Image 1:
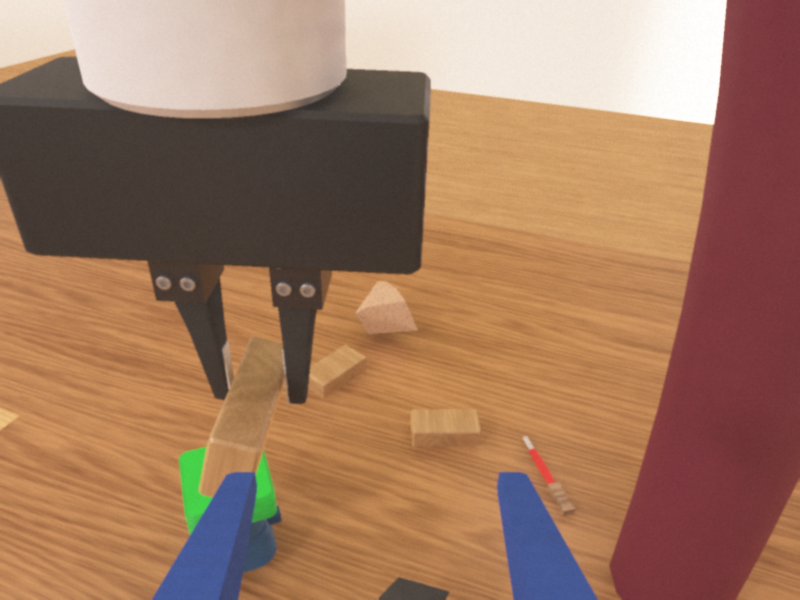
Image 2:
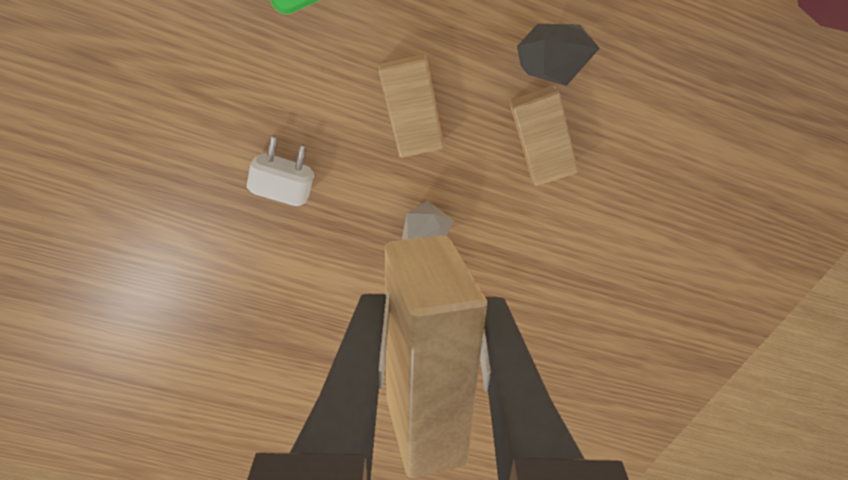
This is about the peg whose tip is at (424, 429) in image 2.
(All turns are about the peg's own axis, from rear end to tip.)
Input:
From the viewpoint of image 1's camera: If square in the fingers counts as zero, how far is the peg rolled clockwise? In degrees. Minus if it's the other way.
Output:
+15
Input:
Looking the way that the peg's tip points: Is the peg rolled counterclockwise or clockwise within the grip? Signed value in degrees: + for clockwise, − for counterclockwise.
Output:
-15
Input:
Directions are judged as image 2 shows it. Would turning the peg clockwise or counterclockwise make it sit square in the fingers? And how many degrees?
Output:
Clockwise, 15°
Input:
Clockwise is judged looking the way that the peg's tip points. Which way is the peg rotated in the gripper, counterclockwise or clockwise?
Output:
Counterclockwise
